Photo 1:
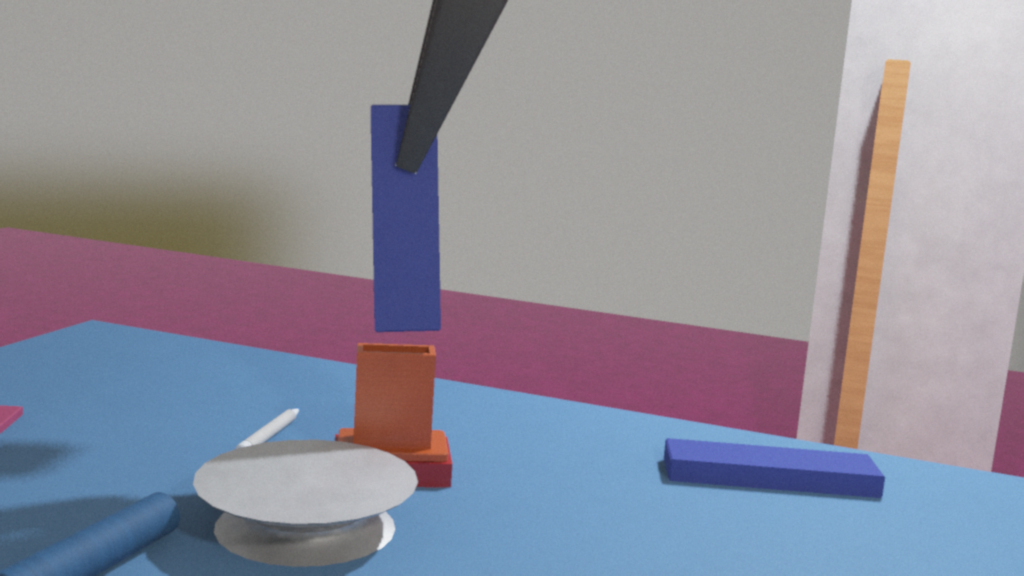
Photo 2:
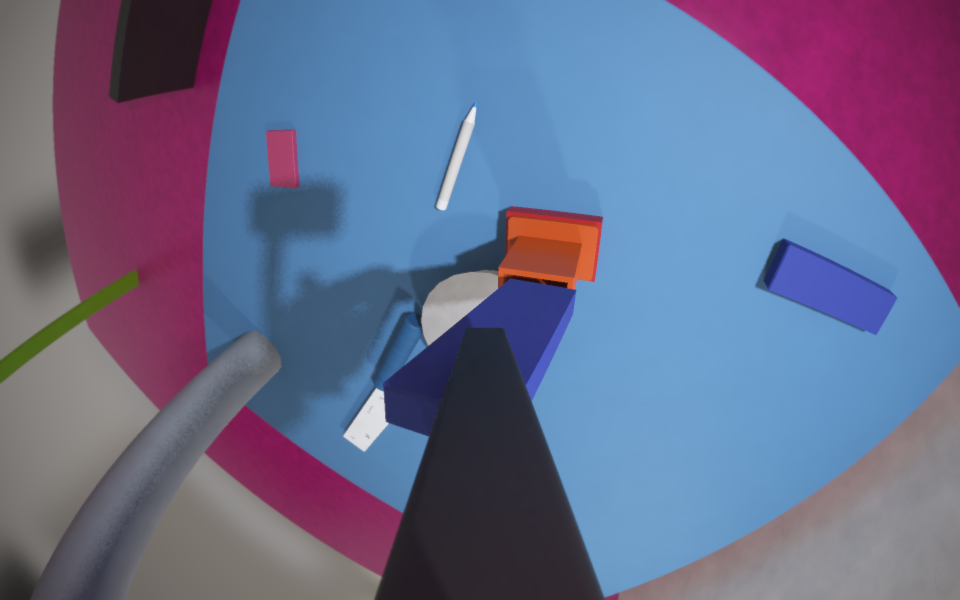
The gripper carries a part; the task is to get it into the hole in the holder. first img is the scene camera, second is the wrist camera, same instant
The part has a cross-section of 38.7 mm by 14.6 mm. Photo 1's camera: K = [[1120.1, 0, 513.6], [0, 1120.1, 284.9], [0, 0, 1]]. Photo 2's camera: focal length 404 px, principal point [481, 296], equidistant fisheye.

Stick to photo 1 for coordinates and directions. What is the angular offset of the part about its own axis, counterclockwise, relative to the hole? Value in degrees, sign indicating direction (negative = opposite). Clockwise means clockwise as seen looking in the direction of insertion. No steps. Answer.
0

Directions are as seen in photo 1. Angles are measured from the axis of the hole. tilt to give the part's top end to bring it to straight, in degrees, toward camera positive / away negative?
+11°

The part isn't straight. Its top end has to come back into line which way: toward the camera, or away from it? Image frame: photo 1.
toward

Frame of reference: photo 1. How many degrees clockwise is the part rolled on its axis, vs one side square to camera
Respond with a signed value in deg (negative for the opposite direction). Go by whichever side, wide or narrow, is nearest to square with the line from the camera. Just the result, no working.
-2

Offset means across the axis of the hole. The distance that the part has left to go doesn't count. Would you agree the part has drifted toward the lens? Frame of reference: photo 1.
No

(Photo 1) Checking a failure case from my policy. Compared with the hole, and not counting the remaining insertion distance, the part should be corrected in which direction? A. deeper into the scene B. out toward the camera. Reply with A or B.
B
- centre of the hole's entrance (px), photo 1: [396, 348]
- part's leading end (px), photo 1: [407, 331]
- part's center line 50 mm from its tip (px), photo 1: [406, 246]
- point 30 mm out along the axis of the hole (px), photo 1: [398, 299]
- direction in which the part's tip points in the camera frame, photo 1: [0.02, 1.00, 0.02]
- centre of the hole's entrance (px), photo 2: [534, 289]
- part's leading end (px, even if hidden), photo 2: [541, 295]
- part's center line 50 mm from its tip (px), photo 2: [518, 325]
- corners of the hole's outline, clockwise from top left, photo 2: [503, 273], [567, 282], [565, 304], [502, 295]
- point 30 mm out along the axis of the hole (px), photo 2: [523, 314]
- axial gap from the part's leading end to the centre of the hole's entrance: 10.5 mm
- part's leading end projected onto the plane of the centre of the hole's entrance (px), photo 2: [544, 287]
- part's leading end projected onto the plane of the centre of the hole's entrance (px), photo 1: [406, 348]
